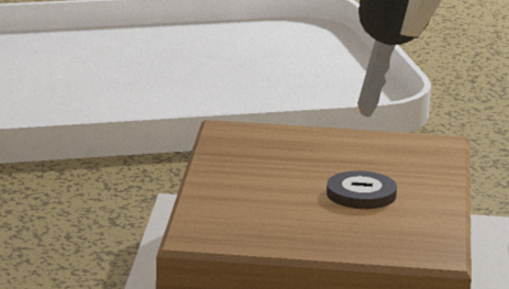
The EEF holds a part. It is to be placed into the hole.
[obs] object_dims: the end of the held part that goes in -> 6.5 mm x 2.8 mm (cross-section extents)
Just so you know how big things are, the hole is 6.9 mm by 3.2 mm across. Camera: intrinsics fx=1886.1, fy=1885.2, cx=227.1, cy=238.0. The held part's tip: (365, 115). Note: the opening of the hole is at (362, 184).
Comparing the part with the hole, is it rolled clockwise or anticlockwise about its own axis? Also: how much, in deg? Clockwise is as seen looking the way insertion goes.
30 degrees anticlockwise

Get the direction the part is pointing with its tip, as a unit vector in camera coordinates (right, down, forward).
[-0.25, 0.92, 0.30]

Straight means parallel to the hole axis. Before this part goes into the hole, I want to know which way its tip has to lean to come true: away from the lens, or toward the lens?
Away from the lens

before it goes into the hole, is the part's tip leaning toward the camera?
yes

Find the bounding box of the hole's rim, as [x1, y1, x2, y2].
[350, 181, 373, 187]

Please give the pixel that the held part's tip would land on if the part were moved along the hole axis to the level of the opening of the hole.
(361, 188)

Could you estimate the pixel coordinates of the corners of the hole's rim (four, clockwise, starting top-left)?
(351, 181), (373, 183), (372, 187), (350, 185)

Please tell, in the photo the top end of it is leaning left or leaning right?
right

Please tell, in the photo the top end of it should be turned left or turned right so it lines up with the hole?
left

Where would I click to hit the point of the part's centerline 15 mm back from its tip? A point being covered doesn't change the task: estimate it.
(378, 69)
